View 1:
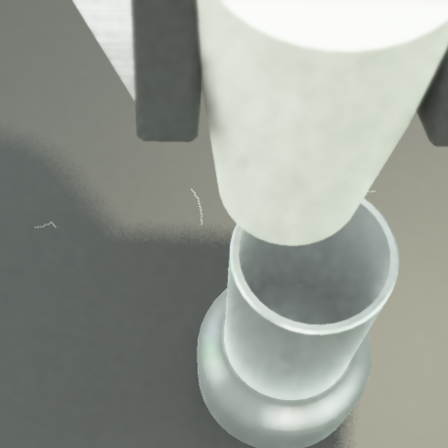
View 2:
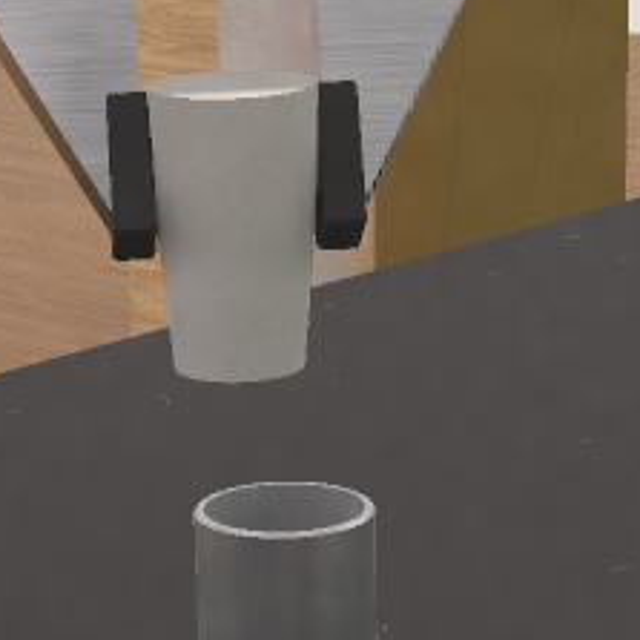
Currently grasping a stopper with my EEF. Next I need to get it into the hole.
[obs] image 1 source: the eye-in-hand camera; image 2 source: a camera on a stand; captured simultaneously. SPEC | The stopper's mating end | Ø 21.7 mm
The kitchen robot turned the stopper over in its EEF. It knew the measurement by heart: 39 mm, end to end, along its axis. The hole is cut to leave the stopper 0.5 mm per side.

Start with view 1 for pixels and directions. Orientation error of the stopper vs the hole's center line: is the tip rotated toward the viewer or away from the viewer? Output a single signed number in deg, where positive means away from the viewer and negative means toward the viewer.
0
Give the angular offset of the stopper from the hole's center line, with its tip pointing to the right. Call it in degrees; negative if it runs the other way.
0
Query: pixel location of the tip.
(289, 180)
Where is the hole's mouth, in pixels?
(314, 253)
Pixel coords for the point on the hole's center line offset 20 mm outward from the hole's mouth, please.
(334, 187)
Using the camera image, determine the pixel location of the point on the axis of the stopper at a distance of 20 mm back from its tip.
(309, 82)
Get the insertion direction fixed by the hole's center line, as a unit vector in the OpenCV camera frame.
[0.03, 0.37, 0.93]
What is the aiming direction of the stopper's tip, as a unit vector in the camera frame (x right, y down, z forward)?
[0.03, 0.37, 0.93]
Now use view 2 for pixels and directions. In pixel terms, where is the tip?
(239, 365)
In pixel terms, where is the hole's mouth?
(284, 507)
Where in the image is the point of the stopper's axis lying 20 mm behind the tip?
(235, 224)
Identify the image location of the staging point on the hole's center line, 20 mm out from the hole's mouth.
(281, 370)
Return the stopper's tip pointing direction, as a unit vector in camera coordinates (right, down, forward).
[0.06, 0.95, 0.30]
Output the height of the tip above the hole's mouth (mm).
20.9
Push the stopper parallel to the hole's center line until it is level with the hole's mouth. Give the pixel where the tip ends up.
(243, 508)
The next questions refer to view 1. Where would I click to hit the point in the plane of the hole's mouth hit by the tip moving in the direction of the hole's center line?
(275, 249)
